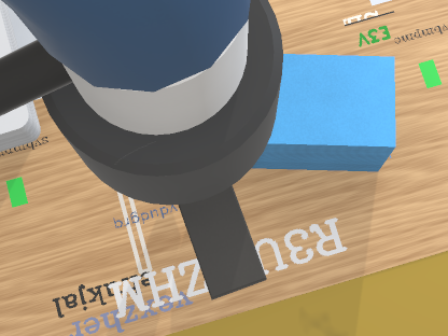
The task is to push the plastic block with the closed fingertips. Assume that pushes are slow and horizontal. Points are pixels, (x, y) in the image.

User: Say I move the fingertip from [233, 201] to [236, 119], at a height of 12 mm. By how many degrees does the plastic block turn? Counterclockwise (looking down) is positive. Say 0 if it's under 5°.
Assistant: -34
